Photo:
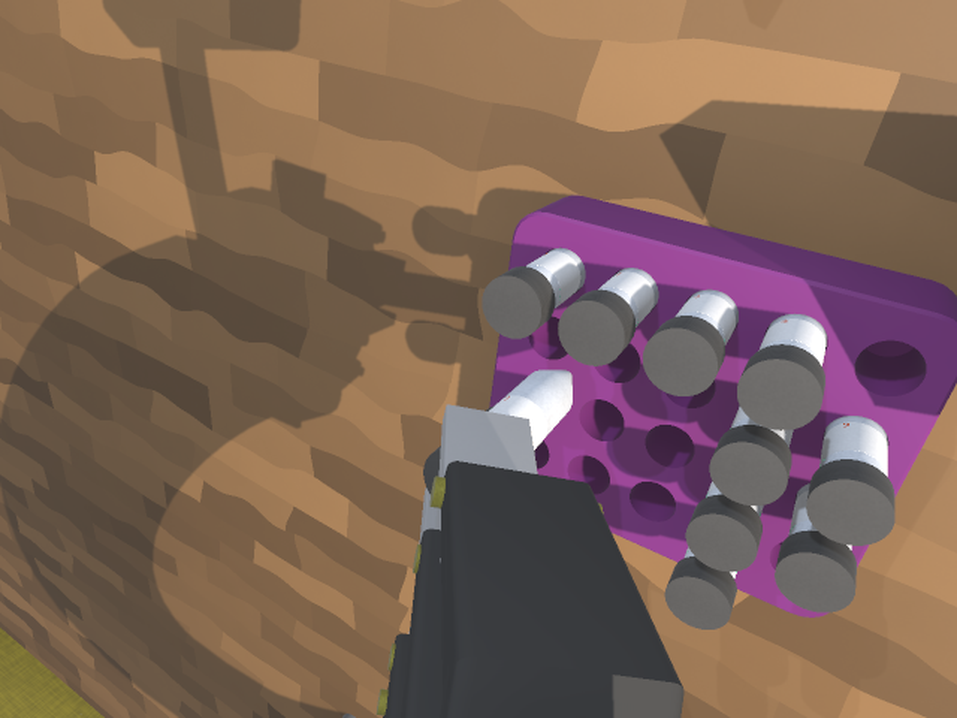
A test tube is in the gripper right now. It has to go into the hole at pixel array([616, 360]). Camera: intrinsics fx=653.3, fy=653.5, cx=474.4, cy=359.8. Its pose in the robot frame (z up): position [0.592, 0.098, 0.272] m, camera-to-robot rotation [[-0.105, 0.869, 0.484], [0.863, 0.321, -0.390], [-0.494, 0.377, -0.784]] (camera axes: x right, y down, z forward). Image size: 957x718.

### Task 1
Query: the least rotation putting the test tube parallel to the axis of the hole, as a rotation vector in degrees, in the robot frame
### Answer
[0, 1, 0]

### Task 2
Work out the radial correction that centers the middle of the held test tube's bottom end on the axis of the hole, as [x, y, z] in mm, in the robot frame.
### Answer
[-0.3, 8.6, 0.0]

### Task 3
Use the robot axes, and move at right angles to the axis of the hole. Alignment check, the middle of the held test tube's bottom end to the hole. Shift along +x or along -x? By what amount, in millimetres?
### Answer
0 mm

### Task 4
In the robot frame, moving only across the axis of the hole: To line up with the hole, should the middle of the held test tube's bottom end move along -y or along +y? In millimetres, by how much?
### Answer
+y, 9 mm
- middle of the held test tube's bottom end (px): (566, 376)
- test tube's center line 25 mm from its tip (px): (528, 413)
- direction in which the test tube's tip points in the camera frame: [0.50, -0.37, 0.79]
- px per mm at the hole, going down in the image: 3.0
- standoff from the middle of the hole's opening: 19 mm
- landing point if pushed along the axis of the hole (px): (589, 352)
